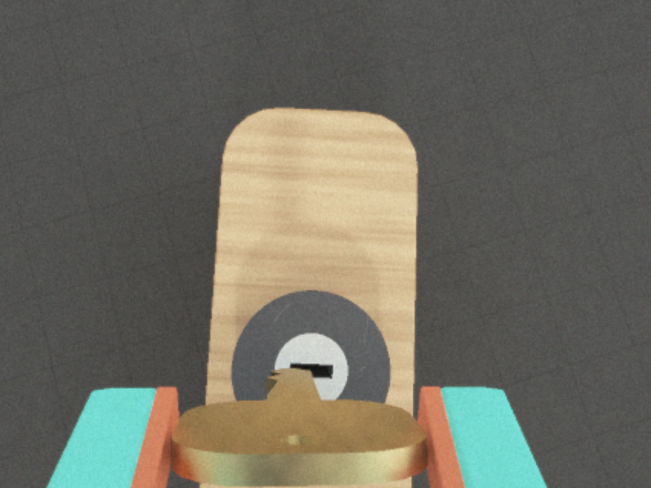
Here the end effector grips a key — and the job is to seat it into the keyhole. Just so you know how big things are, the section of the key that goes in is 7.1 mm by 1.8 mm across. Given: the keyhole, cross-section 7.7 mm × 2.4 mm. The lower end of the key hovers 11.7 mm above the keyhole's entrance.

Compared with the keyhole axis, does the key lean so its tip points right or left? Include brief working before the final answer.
Tip at [287, 374]
50 mm back along its center line: [301, 453]
If it were straight, that would be at [279, 410]
The difference has a component of 22.5 px right
At about 10.29 px/mm, that's 22.5 / 10.29 = 2.2 mm
Its tail end leans asin(2.2 / 50) = 3° that way, so its tip points left
=> Left
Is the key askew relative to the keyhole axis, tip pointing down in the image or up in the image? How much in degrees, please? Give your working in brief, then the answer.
Tip at [287, 374]
50 mm back along its center line: [301, 453]
If it were straight, that would be at [279, 410]
The difference has a component of 43.9 px down in the image
At about 10.76 px/mm, that's 43.9 / 10.76 = 4.1 mm
Its tail end leans asin(4.1 / 50) = 5° that way, so its tip points up in the image
=> 5 degrees up
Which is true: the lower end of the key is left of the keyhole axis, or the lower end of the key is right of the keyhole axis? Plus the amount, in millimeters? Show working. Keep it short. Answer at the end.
Tip at [287, 374], keyhole at [311, 370]
Gap along the axis ≈ 11.7 mm
Pushed straight in, it lands at [288, 369]
Its miss has a component of 22.6 px left
Scale that way ≈ 5.6 px/mm
Offset = 22.6 / 5.6 = 4.0 mm
=> 4.0 mm left
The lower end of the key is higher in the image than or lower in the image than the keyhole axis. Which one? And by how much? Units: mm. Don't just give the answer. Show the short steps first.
Tip at [287, 374], keyhole at [311, 370]
Gap along the axis ≈ 11.7 mm
Pushed straight in, it lands at [288, 369]
Its miss has a component of 1.4 px up in the image
Scale that way ≈ 5.77 px/mm
Offset = 1.4 / 5.77 = 0.2 mm
=> 0.2 mm higher
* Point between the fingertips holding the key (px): [299, 403]
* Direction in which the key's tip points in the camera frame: [-0.08, 0.11, 0.99]
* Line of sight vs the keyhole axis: 4 degrees
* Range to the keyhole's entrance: 13.8 cm
